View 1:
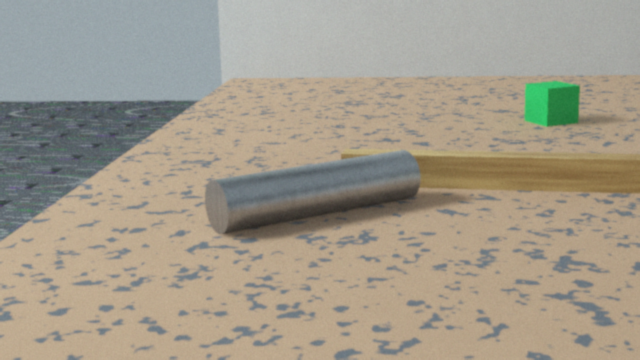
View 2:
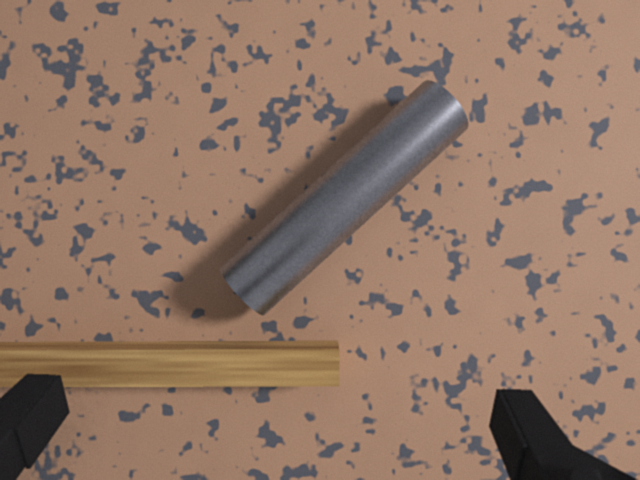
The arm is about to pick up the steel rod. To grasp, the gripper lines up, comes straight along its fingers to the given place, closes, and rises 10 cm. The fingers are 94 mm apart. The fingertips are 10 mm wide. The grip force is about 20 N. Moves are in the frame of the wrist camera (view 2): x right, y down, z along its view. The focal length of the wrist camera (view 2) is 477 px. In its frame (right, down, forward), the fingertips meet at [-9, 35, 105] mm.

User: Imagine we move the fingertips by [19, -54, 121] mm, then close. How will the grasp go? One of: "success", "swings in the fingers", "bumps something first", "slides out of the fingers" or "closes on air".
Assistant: slides out of the fingers
